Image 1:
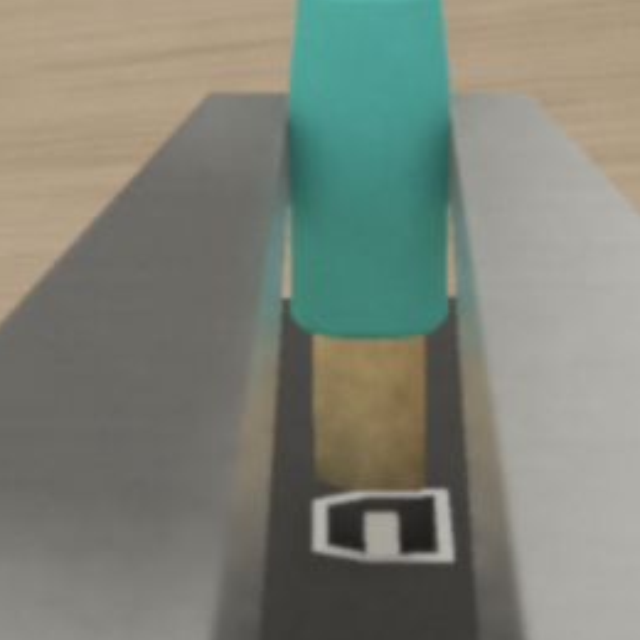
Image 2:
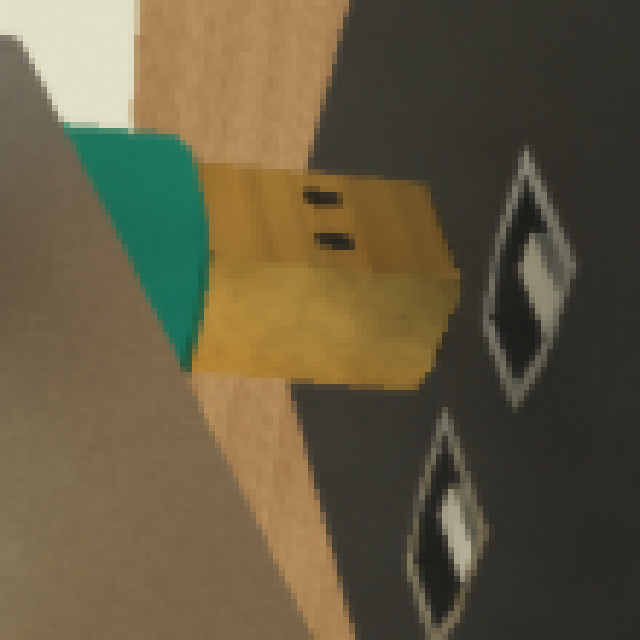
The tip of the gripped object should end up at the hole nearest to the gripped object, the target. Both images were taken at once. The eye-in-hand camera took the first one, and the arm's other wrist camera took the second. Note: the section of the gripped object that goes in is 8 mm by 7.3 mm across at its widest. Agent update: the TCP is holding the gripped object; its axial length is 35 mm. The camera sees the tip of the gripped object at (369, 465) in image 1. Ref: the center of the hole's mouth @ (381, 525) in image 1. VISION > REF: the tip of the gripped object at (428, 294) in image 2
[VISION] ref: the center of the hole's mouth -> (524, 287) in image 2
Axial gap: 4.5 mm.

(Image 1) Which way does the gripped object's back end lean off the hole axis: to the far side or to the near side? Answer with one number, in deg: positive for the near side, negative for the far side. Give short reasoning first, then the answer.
If it were straight, the gripped object would be seen about 63° from end-on
It's seen about 63° from end-on
Its back end leans 63 - 63 = 0°
=> 0
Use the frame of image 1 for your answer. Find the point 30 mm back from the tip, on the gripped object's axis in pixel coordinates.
(369, 45)
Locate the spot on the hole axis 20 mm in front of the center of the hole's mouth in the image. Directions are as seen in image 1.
(382, 254)
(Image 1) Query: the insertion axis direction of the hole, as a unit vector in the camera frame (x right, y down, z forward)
[0.00, 0.96, 0.28]
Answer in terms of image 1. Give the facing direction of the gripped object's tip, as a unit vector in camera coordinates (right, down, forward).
[0.00, 0.96, 0.28]
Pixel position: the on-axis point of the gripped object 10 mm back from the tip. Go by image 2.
(222, 275)
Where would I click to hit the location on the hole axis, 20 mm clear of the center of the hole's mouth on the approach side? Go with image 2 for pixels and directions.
(110, 248)
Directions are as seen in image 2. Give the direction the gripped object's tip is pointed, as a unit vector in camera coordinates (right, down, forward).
[0.99, 0.09, 0.15]
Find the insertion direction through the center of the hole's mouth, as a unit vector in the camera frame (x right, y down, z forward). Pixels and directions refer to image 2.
[0.99, 0.09, 0.15]
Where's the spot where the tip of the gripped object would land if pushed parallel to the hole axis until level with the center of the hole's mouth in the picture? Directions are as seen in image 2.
(519, 302)
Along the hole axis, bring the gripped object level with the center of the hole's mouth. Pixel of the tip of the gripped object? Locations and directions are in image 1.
(369, 525)
